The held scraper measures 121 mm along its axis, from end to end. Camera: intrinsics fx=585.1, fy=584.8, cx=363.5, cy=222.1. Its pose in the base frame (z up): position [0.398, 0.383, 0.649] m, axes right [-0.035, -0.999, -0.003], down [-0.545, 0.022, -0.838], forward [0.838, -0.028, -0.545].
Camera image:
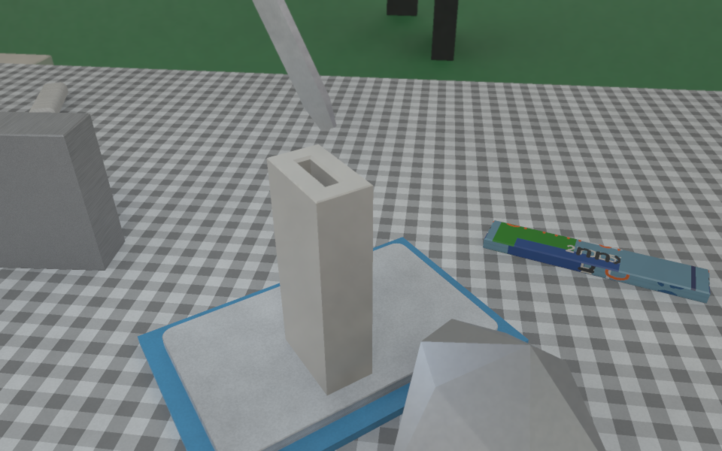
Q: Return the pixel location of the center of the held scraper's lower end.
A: (328, 128)
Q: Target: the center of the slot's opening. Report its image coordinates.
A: (317, 170)
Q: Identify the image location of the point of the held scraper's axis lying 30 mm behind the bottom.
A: (281, 29)
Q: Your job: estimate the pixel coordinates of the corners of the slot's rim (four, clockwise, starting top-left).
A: (296, 160), (310, 156), (339, 180), (326, 185)
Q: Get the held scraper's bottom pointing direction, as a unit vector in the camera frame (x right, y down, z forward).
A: [0.42, 0.87, 0.27]
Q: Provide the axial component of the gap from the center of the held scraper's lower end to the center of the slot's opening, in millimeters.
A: 12.4 mm
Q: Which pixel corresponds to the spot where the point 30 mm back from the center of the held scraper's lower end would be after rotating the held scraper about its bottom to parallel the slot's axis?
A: (324, 22)
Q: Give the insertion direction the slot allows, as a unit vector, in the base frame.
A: [0.00, 0.00, -1.00]
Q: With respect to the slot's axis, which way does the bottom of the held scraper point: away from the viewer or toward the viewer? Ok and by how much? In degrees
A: Toward, 18 degrees
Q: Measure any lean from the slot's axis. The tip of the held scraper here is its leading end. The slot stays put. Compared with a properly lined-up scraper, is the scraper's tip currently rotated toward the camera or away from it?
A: The tip is rotated 18° toward the camera.
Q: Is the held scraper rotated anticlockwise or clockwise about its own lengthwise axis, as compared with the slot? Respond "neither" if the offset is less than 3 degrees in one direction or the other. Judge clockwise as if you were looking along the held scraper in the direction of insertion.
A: neither
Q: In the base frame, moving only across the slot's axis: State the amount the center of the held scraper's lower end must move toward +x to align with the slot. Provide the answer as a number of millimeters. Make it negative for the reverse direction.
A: -2.3
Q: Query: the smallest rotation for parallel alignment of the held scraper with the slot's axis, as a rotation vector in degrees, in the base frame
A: [24, -16, 0]
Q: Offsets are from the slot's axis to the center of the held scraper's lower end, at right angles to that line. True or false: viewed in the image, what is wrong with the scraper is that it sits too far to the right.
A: True
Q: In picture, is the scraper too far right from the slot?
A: Yes
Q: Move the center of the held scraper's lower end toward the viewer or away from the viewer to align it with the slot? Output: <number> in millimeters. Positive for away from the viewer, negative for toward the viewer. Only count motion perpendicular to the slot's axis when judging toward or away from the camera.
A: -2.1
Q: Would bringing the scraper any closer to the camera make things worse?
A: No
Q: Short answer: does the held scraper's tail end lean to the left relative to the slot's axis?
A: Yes
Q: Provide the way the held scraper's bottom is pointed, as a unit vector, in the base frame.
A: [-0.26, -0.40, -0.88]
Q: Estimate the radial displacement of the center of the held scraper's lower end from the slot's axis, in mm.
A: 4.3 mm
